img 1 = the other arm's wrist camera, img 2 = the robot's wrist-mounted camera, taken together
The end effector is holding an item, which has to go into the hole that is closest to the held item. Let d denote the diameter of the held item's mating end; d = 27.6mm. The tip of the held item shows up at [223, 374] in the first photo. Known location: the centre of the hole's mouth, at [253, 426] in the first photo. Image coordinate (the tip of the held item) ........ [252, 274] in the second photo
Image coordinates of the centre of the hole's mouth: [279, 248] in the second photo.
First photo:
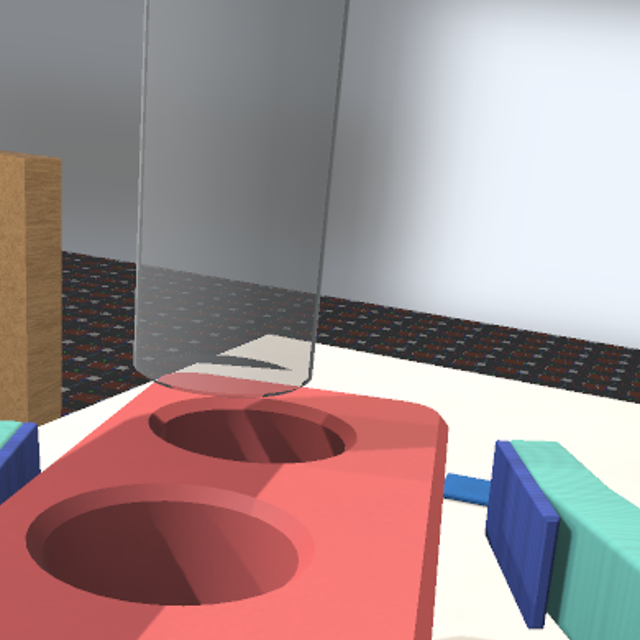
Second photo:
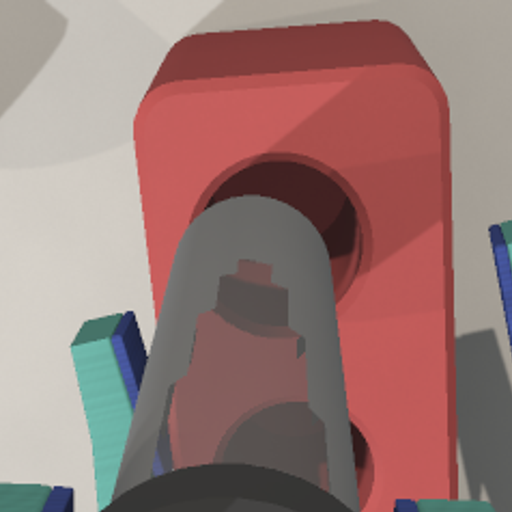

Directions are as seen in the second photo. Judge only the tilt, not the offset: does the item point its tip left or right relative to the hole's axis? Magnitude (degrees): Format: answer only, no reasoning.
0°
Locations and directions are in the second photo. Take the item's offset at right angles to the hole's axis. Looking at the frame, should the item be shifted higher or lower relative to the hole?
Higher
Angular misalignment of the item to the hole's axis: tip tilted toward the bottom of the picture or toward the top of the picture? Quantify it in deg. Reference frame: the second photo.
0°
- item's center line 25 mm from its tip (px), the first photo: [234, 208]
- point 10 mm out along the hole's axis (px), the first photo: [258, 366]
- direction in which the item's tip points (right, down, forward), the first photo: [-0.10, 0.92, 0.37]
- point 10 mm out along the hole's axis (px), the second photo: [279, 262]
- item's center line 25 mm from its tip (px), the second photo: [249, 316]
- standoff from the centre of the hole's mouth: 8.5 mm
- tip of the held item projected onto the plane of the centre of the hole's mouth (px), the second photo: [252, 262]
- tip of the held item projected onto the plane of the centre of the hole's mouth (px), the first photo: [220, 426]
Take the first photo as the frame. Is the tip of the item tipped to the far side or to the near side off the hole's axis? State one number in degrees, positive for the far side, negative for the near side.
0
